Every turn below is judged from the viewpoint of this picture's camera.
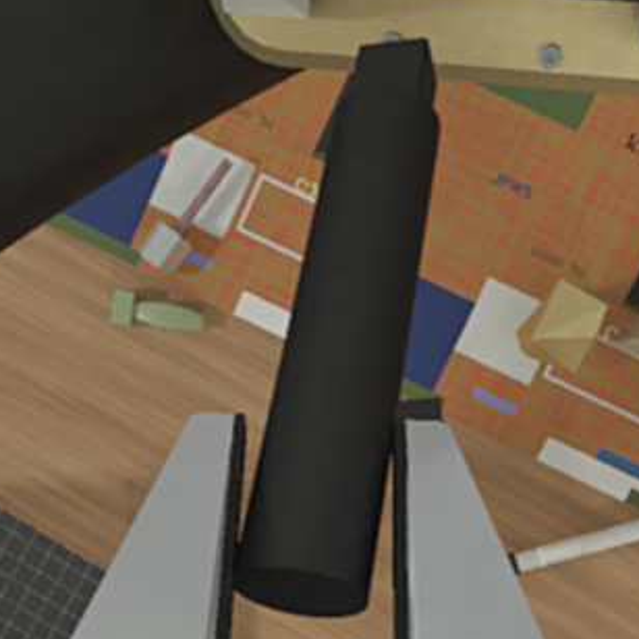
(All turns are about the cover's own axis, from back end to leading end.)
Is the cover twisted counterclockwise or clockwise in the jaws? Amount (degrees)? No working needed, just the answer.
Counterclockwise, 17°

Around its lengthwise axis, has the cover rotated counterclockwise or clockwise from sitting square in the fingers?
Counterclockwise
